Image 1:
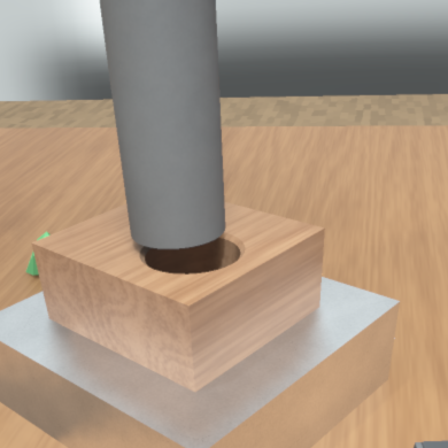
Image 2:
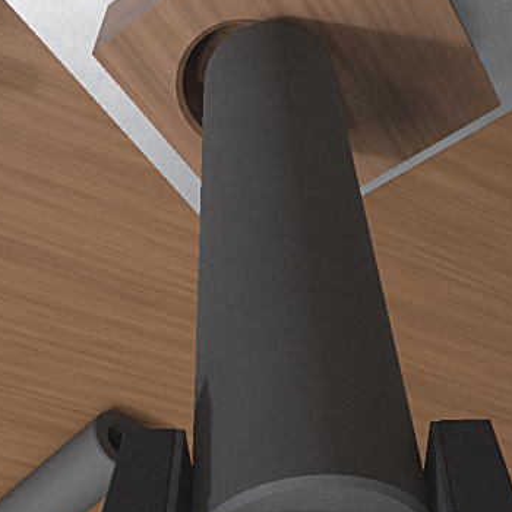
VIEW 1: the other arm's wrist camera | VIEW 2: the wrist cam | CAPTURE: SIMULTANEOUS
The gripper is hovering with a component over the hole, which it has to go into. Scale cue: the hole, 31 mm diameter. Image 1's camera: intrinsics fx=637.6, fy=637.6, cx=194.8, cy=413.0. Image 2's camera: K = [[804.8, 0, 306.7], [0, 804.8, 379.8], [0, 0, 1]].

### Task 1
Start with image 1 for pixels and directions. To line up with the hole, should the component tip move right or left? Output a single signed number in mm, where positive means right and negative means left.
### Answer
4
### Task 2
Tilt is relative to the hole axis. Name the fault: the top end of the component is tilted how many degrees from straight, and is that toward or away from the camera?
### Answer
2 degrees away from the camera
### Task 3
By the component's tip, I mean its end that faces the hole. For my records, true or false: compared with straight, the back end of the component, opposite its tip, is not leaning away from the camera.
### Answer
False
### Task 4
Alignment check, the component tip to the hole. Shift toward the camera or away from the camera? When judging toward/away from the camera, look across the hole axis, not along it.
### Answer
toward
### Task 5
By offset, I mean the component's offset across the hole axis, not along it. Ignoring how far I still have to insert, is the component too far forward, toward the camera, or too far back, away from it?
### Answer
It's too far back.
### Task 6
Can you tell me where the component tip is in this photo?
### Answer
(178, 230)
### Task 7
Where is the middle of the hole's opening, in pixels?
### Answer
(192, 250)
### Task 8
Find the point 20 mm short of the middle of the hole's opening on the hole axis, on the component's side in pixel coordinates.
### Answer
(187, 187)
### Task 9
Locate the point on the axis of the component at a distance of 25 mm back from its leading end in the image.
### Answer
(170, 148)
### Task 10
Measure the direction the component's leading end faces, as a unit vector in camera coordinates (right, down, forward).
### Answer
[0.07, 0.80, 0.59]
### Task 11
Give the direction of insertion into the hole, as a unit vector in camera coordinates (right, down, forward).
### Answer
[0.06, 0.78, 0.62]
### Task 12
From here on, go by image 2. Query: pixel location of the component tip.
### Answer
(269, 88)
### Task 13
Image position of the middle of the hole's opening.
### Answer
(246, 90)
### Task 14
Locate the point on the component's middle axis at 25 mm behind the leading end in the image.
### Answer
(275, 141)
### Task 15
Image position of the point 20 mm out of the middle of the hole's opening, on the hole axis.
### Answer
(246, 131)
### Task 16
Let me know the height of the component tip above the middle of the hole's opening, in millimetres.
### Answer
5
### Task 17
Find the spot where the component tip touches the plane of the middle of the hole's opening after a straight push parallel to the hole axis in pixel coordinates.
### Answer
(269, 78)
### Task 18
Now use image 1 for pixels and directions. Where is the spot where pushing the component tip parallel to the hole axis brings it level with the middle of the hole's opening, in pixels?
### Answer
(179, 245)
